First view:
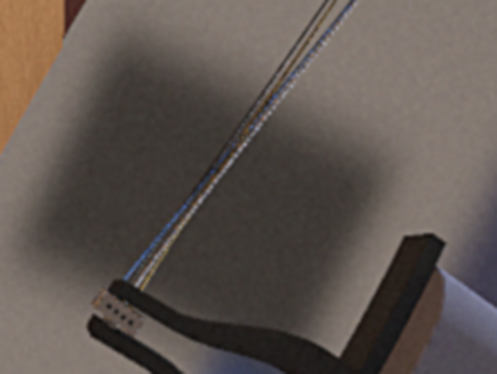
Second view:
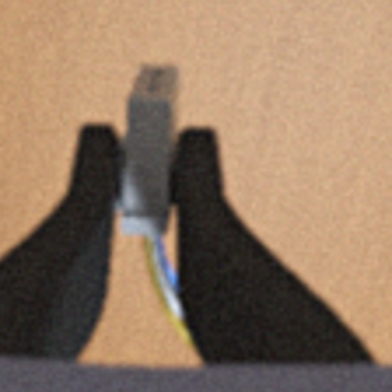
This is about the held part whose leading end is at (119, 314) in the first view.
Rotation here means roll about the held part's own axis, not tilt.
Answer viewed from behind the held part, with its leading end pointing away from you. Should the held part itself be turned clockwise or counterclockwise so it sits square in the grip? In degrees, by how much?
Clockwise, 6°
